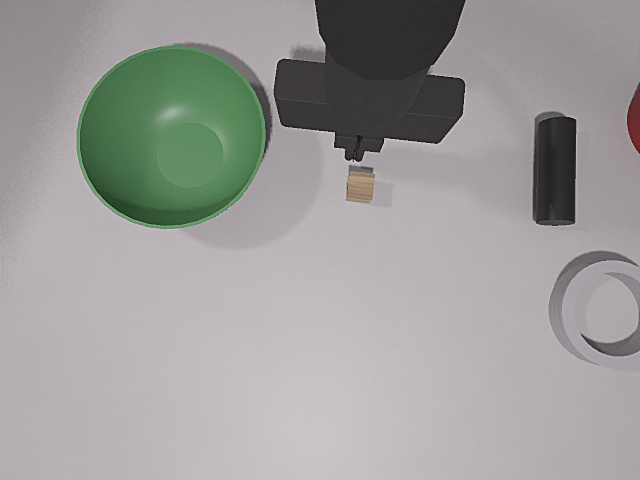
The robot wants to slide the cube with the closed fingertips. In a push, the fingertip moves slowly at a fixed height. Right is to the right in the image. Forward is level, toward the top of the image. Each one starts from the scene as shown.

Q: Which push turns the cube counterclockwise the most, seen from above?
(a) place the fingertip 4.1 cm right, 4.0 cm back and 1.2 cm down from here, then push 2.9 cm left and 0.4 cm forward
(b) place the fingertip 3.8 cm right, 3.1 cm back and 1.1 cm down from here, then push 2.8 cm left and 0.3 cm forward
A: (b)

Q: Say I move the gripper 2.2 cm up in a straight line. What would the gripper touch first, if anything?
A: Nothing

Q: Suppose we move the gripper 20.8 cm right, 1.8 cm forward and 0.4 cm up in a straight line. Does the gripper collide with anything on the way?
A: Yes.

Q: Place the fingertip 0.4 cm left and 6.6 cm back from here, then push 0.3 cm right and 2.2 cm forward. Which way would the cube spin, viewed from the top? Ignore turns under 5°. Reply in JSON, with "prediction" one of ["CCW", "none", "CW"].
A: {"prediction": "CW"}

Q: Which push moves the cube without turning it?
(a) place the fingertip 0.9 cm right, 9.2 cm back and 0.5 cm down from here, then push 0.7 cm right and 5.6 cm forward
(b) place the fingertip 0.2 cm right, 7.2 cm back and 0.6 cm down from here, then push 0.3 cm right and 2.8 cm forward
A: (b)

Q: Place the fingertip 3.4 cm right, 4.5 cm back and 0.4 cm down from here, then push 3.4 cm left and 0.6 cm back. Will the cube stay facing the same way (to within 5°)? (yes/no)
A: no

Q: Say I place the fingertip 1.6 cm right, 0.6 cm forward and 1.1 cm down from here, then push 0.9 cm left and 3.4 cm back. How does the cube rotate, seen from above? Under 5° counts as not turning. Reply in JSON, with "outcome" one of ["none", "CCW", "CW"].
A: {"outcome": "none"}

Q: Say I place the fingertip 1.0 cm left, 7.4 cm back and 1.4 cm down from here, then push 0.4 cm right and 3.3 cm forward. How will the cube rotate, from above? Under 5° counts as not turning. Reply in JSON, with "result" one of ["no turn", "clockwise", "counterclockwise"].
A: {"result": "clockwise"}

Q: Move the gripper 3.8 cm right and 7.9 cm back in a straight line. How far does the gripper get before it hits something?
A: About 1.3 cm

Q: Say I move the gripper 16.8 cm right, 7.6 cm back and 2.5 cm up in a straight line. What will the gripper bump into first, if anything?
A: Nothing

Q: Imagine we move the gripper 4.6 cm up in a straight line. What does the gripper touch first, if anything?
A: Nothing
